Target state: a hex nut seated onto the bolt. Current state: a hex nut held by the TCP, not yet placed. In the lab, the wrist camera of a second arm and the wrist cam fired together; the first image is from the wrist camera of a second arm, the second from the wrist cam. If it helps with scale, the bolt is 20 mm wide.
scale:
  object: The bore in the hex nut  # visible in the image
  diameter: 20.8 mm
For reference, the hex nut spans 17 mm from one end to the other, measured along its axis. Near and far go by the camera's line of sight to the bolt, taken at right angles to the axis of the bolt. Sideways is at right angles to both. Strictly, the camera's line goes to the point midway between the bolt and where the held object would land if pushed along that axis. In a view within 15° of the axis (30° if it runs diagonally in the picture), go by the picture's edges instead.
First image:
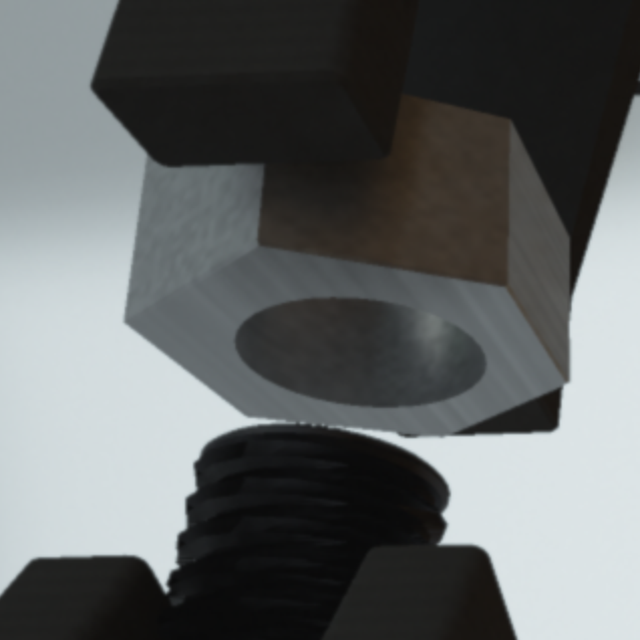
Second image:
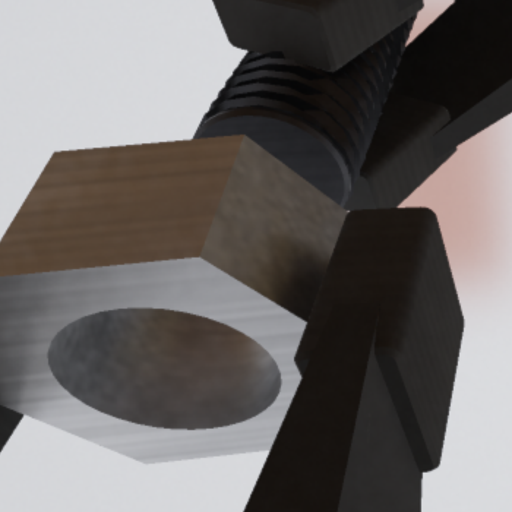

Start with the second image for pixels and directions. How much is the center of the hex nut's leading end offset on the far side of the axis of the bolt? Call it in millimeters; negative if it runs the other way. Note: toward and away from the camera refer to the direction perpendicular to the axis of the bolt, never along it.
+1.6
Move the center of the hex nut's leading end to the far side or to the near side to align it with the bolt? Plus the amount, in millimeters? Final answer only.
1.6 mm to the near side
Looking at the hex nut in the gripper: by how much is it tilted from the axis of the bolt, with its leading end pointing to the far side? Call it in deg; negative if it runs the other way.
-1
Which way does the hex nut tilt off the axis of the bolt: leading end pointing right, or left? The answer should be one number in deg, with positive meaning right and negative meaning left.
-6
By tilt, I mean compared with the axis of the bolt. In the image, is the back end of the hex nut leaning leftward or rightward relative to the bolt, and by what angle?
Rightward, 6°
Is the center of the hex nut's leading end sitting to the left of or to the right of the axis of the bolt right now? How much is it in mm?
1.8 mm left
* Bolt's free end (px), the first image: [330, 474]
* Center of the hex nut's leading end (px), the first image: [365, 357]
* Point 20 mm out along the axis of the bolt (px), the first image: [368, 276]
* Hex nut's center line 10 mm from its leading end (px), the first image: [371, 262]
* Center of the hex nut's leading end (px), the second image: [213, 248]
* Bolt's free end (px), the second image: [269, 175]
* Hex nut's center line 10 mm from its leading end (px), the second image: [189, 318]
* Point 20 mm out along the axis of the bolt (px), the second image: [211, 290]
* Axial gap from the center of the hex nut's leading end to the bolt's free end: 12.9 mm
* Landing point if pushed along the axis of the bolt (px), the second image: [250, 178]
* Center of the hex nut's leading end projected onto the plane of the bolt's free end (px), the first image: [341, 486]
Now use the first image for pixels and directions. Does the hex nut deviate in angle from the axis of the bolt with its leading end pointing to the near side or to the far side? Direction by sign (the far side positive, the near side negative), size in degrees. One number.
+1
